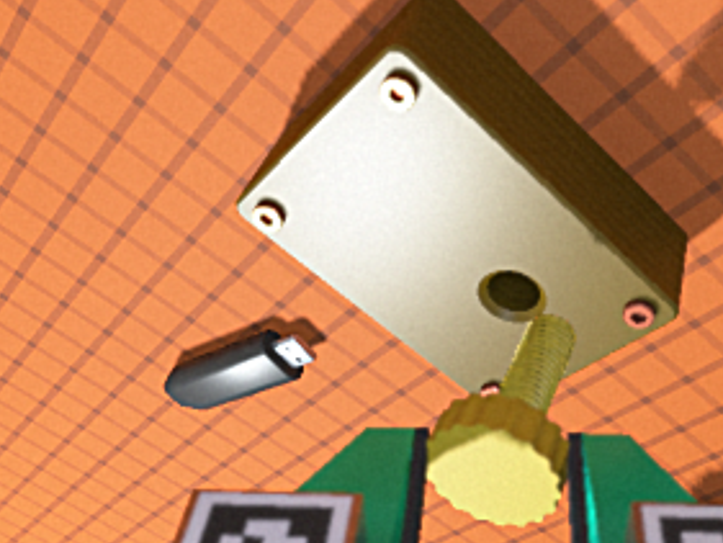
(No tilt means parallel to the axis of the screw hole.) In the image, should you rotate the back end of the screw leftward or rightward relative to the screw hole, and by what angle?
Rightward, 6°

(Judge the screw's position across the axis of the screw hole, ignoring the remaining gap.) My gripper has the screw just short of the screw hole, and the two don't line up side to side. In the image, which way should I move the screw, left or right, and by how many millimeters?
Left, 8.0 mm

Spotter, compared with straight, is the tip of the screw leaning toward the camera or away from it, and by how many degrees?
Away from the camera, 4°

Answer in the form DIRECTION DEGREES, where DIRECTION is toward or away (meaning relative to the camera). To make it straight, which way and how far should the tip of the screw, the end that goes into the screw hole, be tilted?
toward 4

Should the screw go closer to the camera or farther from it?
Farther

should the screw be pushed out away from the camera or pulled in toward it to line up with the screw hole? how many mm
pushed out away from the camera, 8.9 mm

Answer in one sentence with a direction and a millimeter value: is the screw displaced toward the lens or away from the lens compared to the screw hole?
It is displaced 8.9 mm toward the lens.
